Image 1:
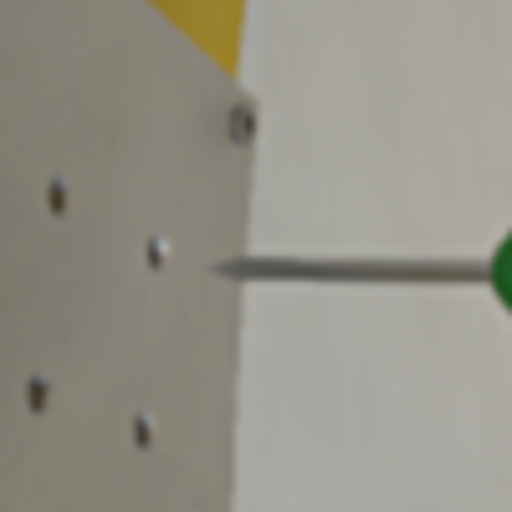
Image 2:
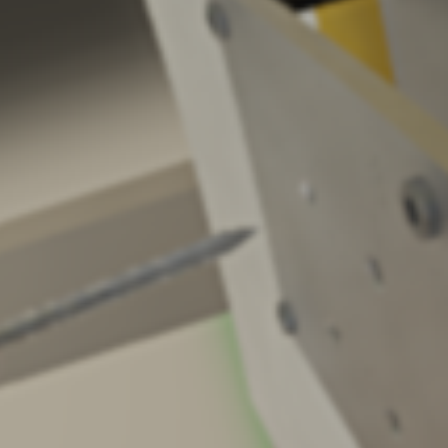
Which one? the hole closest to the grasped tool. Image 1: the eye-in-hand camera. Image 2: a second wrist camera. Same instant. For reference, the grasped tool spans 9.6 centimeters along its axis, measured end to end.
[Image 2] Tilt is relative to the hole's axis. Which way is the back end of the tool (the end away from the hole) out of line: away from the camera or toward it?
Toward it
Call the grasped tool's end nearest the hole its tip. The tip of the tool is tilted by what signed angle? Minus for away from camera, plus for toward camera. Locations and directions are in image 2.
-3°
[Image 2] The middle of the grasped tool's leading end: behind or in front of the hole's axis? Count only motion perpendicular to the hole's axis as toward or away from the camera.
in front
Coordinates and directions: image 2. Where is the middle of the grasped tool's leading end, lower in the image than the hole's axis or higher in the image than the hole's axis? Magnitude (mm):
2.0 mm lower
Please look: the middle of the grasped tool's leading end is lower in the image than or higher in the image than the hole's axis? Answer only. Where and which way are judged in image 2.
lower
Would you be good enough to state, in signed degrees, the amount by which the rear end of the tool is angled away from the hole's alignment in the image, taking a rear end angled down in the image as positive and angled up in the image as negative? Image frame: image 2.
+4°
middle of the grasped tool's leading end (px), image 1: (208, 268)
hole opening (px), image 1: (158, 254)
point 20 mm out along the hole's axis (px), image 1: (311, 243)
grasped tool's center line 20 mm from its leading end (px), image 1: (365, 270)
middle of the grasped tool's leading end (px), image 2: (258, 228)
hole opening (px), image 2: (307, 194)
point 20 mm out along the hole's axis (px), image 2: (155, 245)
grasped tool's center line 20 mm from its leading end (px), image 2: (106, 291)
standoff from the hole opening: 7.6 mm
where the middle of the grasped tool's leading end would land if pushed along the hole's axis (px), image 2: (316, 209)
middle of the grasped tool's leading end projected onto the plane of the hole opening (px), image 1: (152, 272)
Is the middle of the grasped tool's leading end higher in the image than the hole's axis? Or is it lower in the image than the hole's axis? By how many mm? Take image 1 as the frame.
1.9 mm lower
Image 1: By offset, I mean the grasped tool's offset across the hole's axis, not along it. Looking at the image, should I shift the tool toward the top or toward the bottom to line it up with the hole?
Shift it toward the top of the image.
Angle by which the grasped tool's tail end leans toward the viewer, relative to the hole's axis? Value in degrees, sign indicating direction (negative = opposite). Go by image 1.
3
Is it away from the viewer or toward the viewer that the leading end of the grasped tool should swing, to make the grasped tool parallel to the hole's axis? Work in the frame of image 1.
toward
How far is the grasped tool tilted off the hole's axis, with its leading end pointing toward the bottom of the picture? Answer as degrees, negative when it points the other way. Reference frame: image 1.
-4
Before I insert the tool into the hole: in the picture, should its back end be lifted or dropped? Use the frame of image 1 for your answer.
Lifted
